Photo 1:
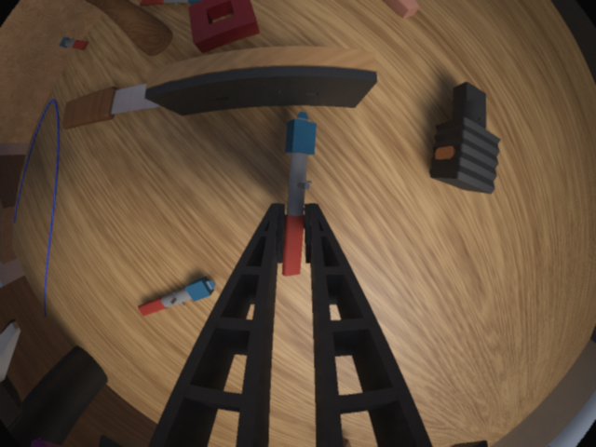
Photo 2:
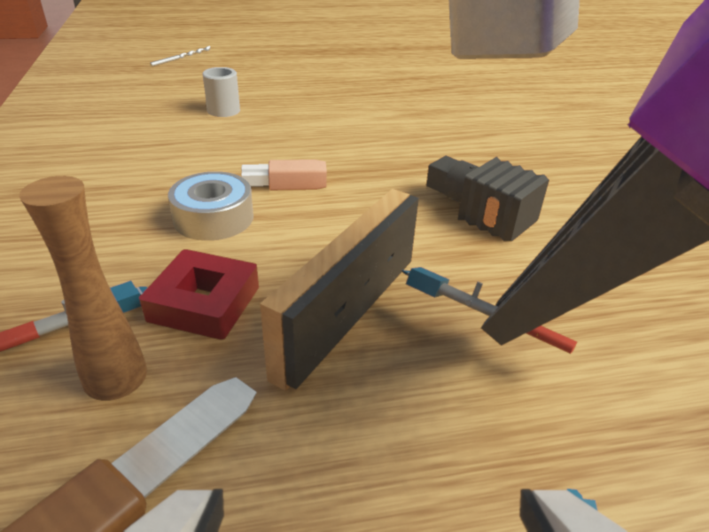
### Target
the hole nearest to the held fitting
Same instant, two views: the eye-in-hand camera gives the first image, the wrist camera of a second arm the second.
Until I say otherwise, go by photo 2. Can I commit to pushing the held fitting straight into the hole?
Not yet. Swing the held fitting's rear end 3° toward the top of the picture and 3° to the far side, pivoting on its tip. Turn it 28° counterclockwise, as seen from its rear end. Move the held fitting 3.4 mm toward the top of the picture and 2.2 mm to the far side. Then push it straight in.
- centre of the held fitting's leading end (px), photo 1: (302, 111)
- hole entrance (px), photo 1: (311, 94)
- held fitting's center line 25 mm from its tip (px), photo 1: (298, 168)
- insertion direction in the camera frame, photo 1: [0.00, -0.98, -0.20]
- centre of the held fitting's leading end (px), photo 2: (403, 270)
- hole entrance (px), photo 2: (390, 257)
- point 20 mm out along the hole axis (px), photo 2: (433, 273)
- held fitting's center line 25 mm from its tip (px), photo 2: (456, 294)
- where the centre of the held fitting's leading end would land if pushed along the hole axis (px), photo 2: (386, 264)
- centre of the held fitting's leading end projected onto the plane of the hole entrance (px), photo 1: (302, 94)
